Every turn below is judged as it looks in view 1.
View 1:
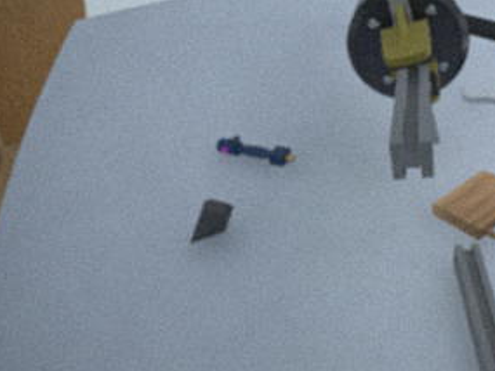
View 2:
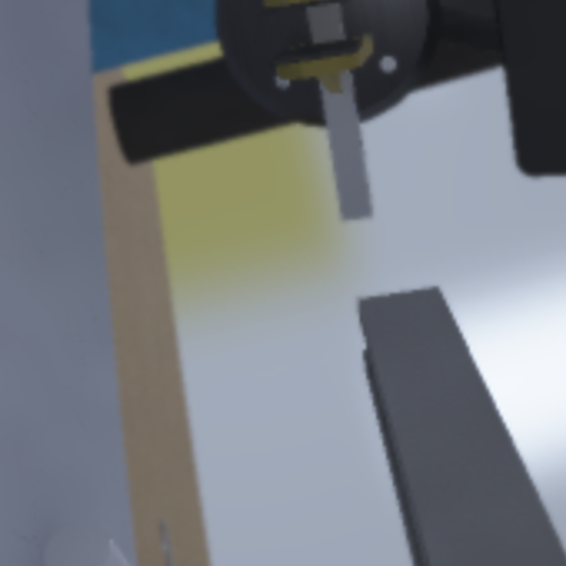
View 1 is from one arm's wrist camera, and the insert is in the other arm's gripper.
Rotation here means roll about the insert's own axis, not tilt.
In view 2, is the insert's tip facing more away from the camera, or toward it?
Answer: Away
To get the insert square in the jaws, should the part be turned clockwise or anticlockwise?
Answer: Anticlockwise
